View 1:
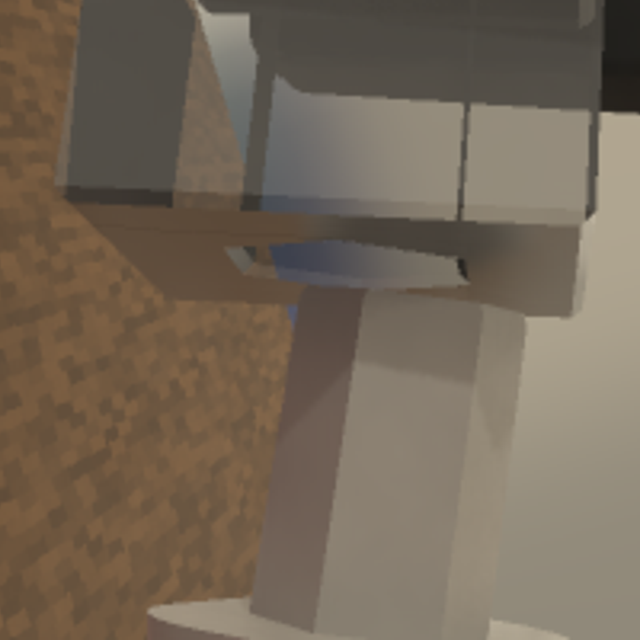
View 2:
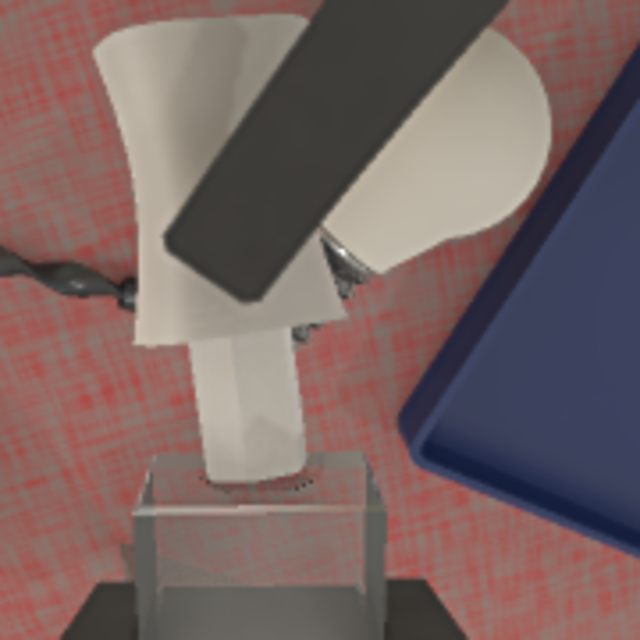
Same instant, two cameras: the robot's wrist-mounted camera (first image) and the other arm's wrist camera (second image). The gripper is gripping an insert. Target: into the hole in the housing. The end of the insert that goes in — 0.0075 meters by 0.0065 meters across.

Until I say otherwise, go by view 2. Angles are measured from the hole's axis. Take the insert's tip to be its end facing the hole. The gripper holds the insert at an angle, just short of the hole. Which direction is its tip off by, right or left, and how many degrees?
Right, 7 degrees

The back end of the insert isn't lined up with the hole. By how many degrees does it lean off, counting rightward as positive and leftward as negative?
-7°

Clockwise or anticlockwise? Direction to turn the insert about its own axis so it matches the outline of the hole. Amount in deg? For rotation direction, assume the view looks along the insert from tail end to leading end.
clockwise, 21 degrees

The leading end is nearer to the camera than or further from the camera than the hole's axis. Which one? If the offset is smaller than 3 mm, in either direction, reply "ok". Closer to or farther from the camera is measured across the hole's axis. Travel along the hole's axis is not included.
ok

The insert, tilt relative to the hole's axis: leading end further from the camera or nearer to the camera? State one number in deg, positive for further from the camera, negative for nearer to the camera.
-4

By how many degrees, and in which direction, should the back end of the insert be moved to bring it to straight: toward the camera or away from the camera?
4°, toward the camera

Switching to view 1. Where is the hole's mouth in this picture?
[350, 267]

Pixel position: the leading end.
[415, 299]

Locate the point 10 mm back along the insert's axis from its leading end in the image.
[369, 625]

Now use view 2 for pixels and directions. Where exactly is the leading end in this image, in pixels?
[258, 471]

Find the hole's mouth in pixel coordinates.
[259, 476]

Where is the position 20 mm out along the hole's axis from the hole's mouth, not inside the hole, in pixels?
[254, 196]

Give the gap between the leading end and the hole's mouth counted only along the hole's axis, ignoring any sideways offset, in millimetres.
0.9 mm

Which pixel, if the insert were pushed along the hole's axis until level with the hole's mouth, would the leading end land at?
[259, 484]

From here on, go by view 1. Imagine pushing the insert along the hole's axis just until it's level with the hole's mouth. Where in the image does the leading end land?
[417, 270]
